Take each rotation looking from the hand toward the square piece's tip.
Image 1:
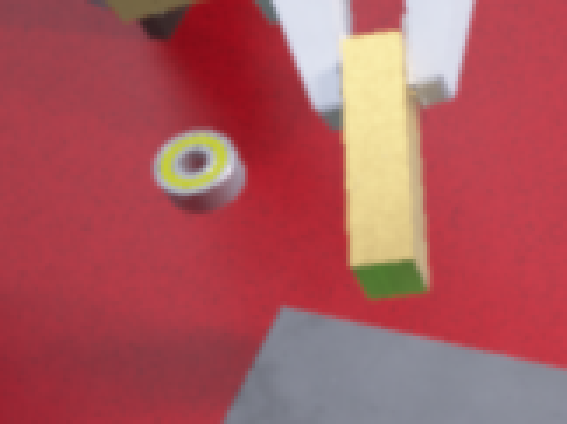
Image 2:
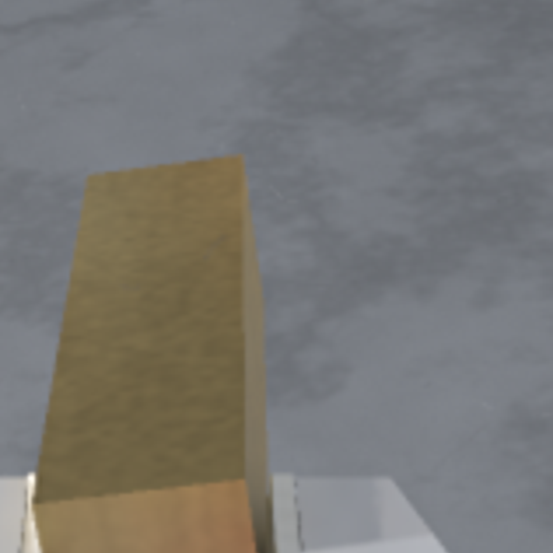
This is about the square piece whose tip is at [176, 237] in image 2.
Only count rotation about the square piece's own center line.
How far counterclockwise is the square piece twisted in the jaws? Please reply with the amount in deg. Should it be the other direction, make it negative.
+9
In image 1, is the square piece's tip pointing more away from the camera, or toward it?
toward
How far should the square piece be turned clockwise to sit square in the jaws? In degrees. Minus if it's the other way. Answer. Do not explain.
+9
